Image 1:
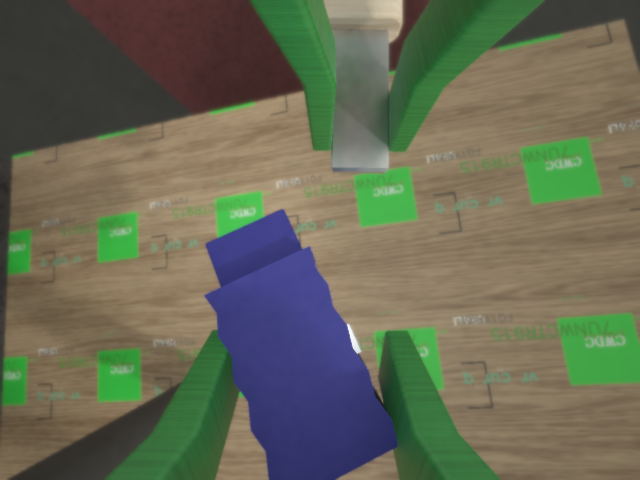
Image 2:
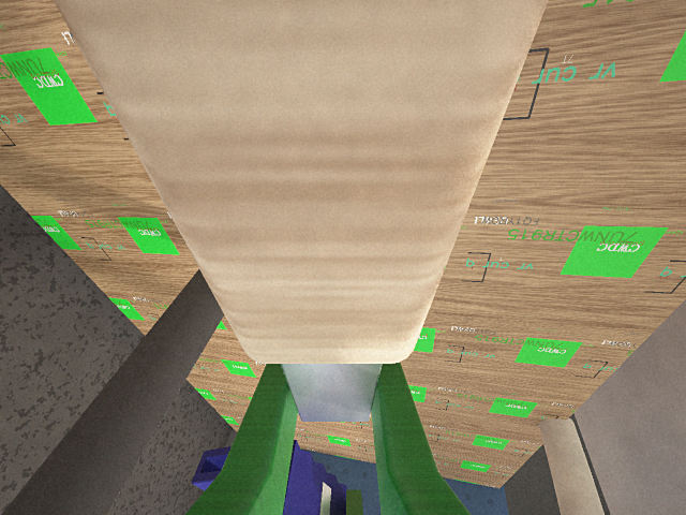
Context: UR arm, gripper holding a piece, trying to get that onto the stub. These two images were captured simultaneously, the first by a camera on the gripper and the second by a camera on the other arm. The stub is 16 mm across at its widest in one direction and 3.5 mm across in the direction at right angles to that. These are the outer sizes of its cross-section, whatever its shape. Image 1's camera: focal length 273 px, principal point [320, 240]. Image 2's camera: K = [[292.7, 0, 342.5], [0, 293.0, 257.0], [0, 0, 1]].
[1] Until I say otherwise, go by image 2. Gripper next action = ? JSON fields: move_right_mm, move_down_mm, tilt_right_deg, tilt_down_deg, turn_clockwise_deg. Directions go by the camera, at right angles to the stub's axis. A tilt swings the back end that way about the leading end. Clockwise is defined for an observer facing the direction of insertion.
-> {"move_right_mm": 28.8, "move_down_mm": -6.9, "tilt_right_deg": -25, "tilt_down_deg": -13, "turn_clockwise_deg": 1}

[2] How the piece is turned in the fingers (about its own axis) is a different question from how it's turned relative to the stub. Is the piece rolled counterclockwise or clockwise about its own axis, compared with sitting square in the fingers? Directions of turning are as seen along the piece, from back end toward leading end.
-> Counterclockwise
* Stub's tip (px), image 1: [359, 172]
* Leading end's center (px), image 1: [248, 229]
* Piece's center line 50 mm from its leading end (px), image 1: [335, 438]
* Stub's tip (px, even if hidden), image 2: [335, 414]
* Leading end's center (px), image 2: [226, 461]
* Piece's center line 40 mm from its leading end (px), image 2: [301, 512]
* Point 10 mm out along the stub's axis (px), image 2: [336, 425]
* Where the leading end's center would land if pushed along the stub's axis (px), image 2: [204, 448]
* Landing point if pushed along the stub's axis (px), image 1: [249, 163]

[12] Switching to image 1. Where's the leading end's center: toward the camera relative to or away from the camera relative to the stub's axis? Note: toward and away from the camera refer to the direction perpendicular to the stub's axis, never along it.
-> Toward

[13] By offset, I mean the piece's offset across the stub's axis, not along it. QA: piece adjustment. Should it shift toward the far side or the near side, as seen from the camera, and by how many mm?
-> Far side, 6.0 mm
